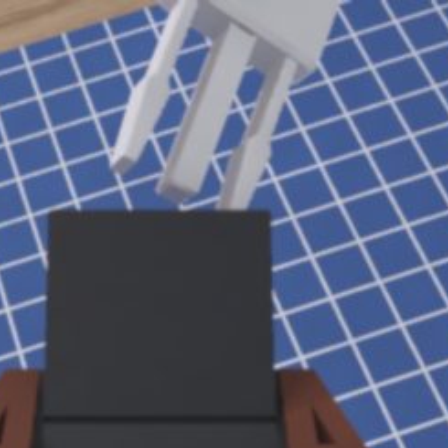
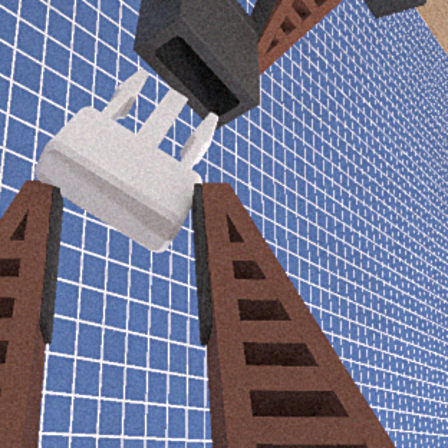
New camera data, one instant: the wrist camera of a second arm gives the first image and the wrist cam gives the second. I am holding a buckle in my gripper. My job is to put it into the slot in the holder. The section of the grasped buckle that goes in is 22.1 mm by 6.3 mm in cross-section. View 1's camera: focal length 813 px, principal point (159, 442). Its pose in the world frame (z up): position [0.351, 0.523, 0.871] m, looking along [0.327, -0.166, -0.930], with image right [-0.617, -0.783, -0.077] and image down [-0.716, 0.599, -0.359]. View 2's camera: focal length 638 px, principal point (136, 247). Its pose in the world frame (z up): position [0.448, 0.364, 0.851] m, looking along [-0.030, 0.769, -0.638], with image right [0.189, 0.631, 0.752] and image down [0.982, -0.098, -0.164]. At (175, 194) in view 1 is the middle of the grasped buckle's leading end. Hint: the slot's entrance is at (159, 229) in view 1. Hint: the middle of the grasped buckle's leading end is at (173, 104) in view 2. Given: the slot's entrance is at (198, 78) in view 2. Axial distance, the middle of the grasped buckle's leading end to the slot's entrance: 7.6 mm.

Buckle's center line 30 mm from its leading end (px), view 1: (241, 19)
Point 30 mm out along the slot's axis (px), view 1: (159, 34)
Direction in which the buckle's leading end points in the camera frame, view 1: [-0.34, 0.93, -0.14]
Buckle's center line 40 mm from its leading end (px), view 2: (112, 190)
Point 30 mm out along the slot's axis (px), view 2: (193, 171)
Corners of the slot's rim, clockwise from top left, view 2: (152, 52), (178, 33), (242, 103), (216, 118)
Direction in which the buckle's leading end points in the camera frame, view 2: [0.30, -0.55, 0.78]
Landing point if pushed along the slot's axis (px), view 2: (175, 83)
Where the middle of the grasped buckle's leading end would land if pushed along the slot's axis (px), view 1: (175, 243)

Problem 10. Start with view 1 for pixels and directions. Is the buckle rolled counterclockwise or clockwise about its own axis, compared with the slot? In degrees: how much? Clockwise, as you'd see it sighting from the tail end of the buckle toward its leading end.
Counterclockwise, 24°

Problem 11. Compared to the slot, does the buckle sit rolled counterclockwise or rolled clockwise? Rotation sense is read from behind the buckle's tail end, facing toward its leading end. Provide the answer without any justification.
Counterclockwise

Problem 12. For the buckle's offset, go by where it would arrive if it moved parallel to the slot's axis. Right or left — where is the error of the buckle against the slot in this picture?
Right

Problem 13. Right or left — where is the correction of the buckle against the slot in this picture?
Left

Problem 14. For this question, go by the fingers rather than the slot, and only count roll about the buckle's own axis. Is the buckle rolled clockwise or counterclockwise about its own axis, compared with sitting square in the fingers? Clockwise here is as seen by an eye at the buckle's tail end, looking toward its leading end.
Clockwise

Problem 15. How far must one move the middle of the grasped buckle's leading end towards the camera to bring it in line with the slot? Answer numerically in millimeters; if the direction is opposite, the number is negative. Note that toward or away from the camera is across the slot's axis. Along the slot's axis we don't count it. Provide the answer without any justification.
+5

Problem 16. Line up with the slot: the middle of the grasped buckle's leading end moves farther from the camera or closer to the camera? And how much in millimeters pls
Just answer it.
Closer, 5 mm
